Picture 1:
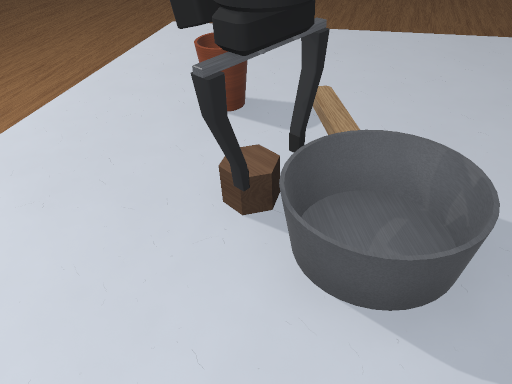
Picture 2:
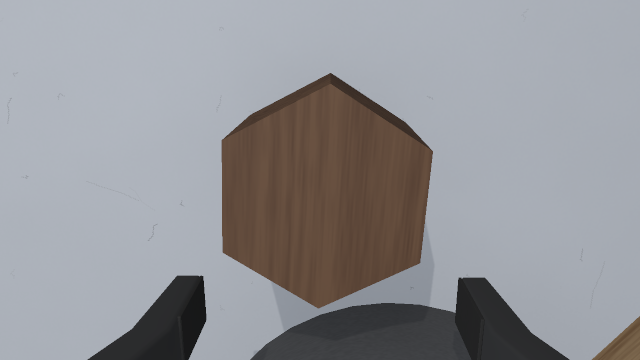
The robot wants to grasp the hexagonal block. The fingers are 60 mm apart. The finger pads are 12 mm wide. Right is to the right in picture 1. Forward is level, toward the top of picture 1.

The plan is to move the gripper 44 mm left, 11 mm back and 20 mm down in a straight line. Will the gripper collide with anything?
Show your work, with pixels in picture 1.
Path of the gripper's tip: (270, 168) to (219, 197)
Height above the table: 42 mm to 21 mm
After 12 mm, a finger hits the hexagonal block at (277, 154).
Answer: Yes
